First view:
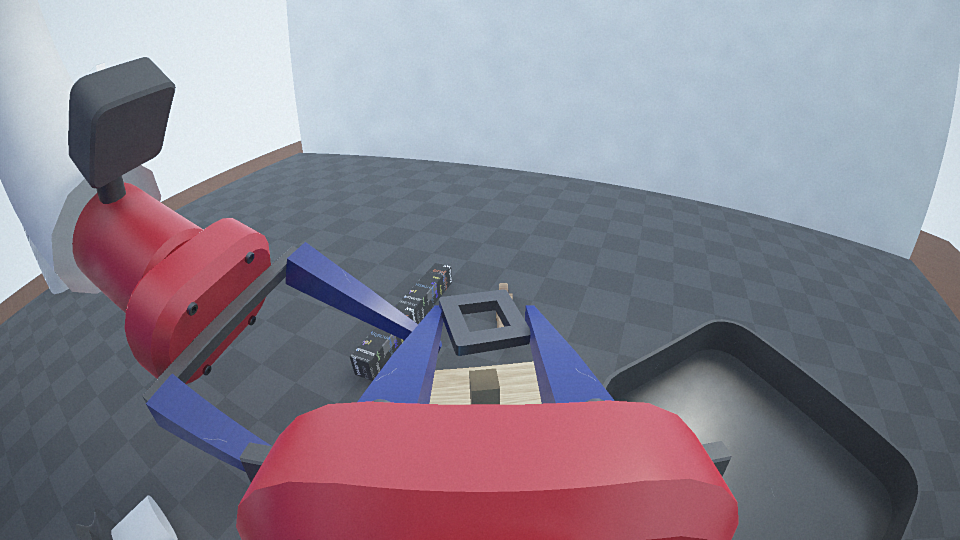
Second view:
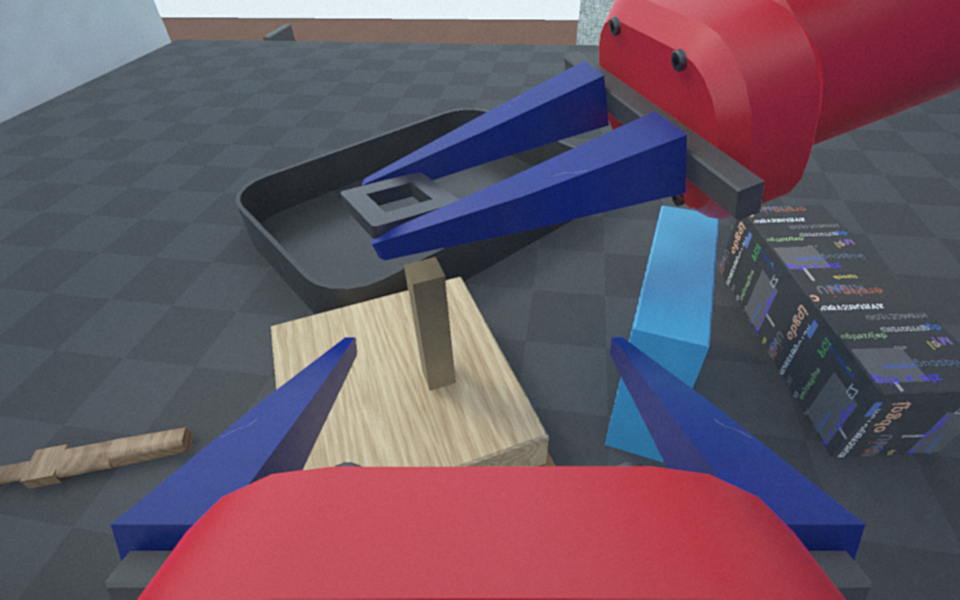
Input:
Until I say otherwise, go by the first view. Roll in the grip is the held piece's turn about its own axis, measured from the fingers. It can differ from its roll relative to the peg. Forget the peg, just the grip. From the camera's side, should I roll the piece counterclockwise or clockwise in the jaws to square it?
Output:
clockwise
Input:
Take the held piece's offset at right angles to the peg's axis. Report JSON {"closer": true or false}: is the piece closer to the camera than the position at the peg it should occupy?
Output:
{"closer": false}
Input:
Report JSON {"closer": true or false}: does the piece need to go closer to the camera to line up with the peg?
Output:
{"closer": true}
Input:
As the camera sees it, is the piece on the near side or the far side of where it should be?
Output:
the far side
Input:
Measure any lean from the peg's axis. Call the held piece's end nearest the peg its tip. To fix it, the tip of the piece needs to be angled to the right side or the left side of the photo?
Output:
It needs to be angled to the right side.
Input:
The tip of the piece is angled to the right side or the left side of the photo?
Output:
It is angled to the left side.
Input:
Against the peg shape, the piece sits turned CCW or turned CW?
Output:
CCW
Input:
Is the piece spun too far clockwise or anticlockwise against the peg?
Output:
anticlockwise
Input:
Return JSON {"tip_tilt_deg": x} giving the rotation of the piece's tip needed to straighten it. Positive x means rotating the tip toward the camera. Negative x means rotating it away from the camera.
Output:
{"tip_tilt_deg": 2}
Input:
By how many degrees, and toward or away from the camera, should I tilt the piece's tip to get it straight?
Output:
2 degrees, toward the camera.
